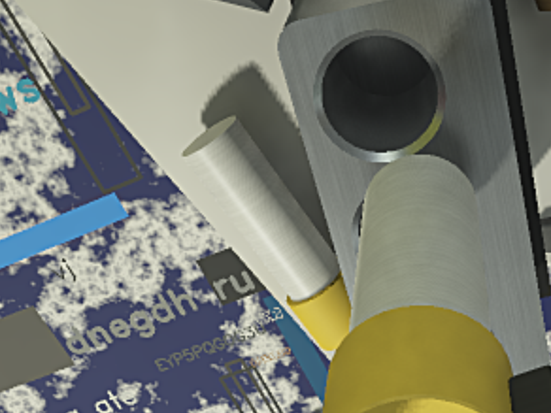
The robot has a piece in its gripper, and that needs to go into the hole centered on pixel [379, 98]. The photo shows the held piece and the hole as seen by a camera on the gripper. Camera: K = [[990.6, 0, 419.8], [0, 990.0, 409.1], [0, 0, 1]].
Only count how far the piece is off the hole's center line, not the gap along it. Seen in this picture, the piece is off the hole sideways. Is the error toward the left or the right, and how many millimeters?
Toward the right, 12 mm
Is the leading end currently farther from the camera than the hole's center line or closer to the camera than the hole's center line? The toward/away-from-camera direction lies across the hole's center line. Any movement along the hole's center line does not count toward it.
Farther
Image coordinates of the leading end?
(420, 208)
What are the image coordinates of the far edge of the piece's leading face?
(417, 260)
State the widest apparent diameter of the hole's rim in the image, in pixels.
119
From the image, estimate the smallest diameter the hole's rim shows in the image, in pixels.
115
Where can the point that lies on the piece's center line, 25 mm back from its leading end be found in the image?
(420, 250)
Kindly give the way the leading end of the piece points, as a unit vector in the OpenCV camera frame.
[0.00, -0.57, 0.82]
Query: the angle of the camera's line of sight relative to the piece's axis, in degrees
23
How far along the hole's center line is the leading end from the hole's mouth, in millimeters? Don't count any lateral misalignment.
14 mm
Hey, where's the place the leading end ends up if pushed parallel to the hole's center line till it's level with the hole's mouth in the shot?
(420, 188)
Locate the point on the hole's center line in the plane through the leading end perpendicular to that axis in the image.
(377, 115)
